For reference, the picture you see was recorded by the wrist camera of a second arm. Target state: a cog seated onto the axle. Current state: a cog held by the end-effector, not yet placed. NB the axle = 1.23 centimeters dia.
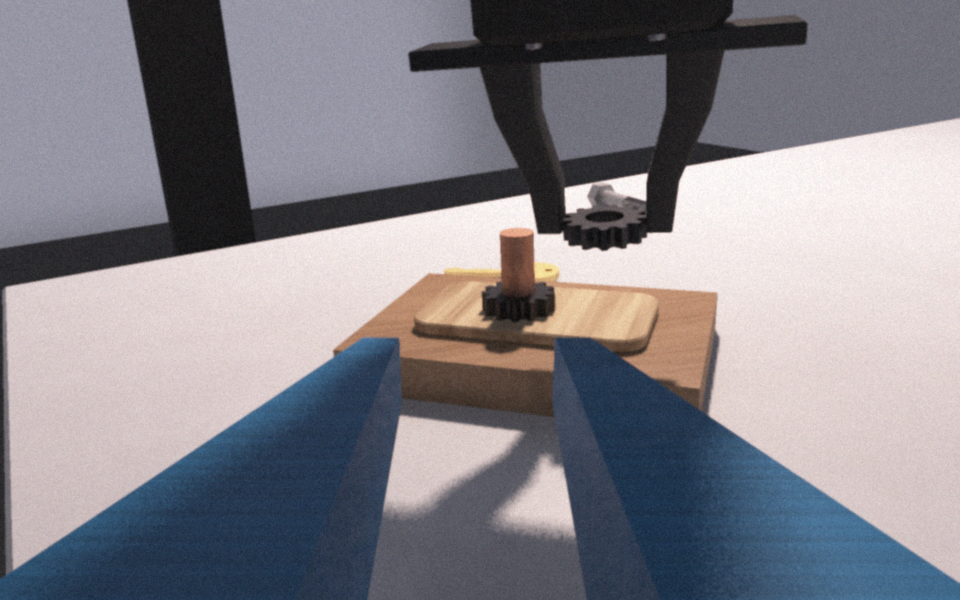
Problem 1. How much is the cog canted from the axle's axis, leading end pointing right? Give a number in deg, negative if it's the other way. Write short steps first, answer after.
Leading end at (605, 237)
10 mm back along its center line: (604, 207)
If it were straight, that would be at (605, 207)
The difference has a component of 1.4 px left
At about 3.15 px/mm, that's 1.4 / 3.15 = 0.4 mm
Its upper end leans asin(0.4 / 10) = 2° that way, so its leading end points right
Answer: +2
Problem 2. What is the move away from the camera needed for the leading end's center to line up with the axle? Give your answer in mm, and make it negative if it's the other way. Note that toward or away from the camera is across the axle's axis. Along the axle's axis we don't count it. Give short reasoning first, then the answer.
Leading end at (605, 237), axle at (516, 232)
Gap along the axis ≈ 3.6 mm
Pushed straight on, it lands at (605, 247)
Its miss has a component of 17.3 px towards the camera
Scale that way ≈ 0.8 px/mm
Offset = 17.3 / 0.8 = 21.6 mm
Answer: +21.6
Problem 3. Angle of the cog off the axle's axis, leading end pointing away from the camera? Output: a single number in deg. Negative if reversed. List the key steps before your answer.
If it were straight, the cog would be seen about 74° from end-on
It's seen about 71° from end-on
Its upper end leans 74 - 71 = 3° towards the camera, so its leading end points away from the camera
Answer: +3
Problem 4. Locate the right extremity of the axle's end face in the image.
(533, 231)
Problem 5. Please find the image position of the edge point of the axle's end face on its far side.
(517, 227)
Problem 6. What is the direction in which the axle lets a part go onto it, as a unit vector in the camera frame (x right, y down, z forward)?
[0.05, 0.94, 0.35]
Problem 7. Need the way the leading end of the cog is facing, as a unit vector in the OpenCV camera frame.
[0.09, 0.91, 0.39]
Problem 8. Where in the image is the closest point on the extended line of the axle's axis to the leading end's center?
(516, 222)
